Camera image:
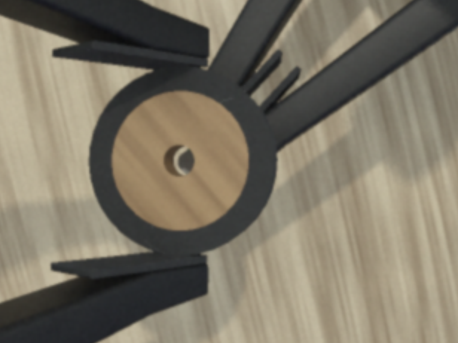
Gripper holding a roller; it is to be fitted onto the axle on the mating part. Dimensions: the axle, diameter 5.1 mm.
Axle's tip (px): [188, 162]
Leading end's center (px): [188, 161]
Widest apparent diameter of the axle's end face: 23 px
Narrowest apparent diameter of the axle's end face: 23 px
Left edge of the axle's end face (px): [177, 162]
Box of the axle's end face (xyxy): [177, 150, 200, 173]
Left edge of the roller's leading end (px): [103, 161]
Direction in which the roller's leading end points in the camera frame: [0.19, 0.00, 0.98]

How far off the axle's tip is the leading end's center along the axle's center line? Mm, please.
Hard to tell from nearly end-on: roughly 0 to 9 mm. A look from the side would help.
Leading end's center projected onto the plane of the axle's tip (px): [189, 161]
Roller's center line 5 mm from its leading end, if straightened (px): [185, 160]
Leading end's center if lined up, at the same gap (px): [187, 162]

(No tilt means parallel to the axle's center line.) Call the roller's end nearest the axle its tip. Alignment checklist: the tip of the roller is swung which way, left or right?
right

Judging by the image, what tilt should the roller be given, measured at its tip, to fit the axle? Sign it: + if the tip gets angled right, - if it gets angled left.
-3°

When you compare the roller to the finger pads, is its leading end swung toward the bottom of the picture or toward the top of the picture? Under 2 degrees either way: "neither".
neither

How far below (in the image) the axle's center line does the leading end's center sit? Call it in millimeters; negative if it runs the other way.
0
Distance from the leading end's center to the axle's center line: 0 mm
